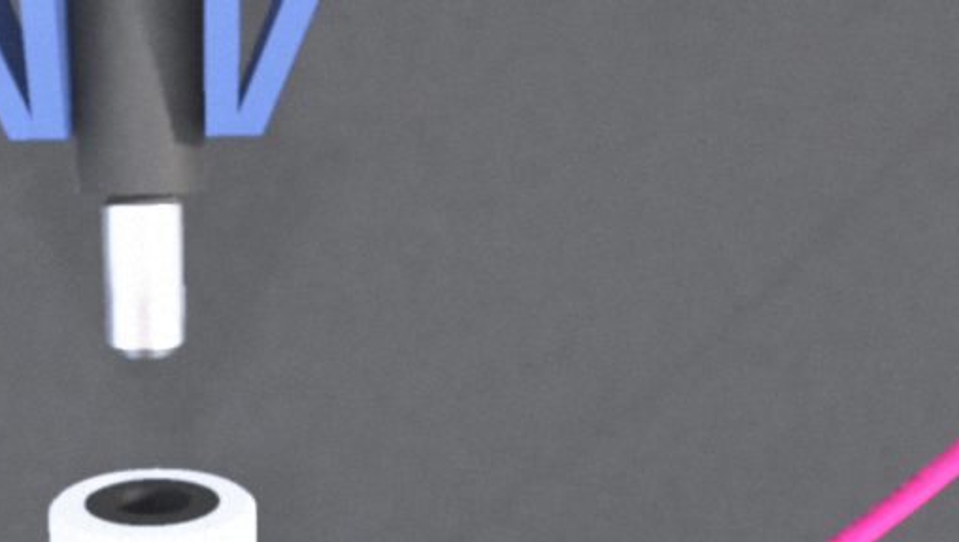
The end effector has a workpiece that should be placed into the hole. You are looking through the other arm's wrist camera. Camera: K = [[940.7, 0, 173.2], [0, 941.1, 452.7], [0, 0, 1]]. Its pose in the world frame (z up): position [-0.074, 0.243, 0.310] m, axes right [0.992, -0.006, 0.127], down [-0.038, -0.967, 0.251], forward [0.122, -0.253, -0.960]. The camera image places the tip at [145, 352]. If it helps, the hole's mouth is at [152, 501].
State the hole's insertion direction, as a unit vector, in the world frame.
[0.02, -1.00, -0.05]
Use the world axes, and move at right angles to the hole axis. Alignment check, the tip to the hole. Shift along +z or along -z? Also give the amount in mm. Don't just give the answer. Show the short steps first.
Move right ≈ 0.2 mm, along [1.00, 0.01, 0.10]
Move to the far side ≈ -1.4 mm, along [0.09, 0.06, -0.99]
z: 0.2 × 0.1 + -1.4 × -0.99 = 1.4 mm
=> +z, 1.4 mm
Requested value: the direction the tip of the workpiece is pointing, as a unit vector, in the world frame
[0.02, -1.00, -0.05]
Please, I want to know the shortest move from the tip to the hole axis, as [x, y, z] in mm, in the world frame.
[0.0, -0.1, 1.4]
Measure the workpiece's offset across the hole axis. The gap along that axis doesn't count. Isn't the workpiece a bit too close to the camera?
No
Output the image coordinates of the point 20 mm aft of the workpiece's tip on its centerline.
[137, 47]
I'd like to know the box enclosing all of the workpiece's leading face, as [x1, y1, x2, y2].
[118, 347, 172, 358]
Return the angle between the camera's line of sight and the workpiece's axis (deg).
78°
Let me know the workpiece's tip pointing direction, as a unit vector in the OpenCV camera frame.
[0.02, 0.95, 0.31]
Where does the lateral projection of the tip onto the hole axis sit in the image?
[148, 356]
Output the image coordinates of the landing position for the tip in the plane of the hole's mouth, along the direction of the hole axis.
[149, 494]
